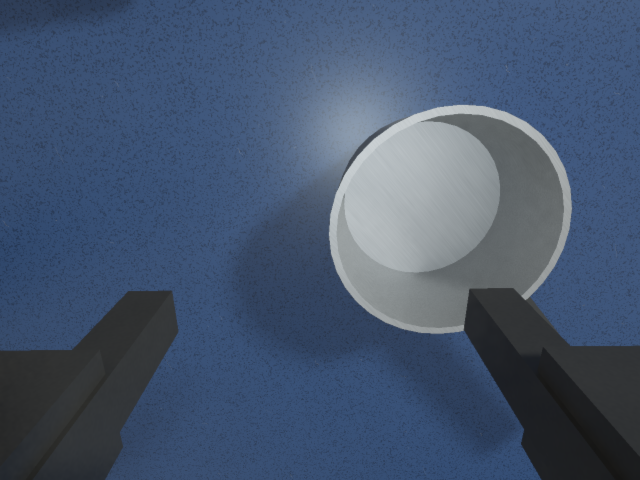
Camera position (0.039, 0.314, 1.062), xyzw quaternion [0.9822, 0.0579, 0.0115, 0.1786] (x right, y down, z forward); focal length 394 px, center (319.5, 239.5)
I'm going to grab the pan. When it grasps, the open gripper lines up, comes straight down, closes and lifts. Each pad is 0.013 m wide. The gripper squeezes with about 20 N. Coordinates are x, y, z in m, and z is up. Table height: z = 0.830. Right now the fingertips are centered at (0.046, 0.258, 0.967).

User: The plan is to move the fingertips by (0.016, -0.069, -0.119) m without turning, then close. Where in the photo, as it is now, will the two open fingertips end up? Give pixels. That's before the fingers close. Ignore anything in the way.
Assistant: (268, 309) and (397, 308)

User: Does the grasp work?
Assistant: No.

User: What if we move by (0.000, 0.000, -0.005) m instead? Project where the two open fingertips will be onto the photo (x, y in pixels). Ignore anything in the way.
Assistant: (182, 301) and (459, 299)

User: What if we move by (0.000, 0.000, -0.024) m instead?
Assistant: (200, 272) and (440, 271)
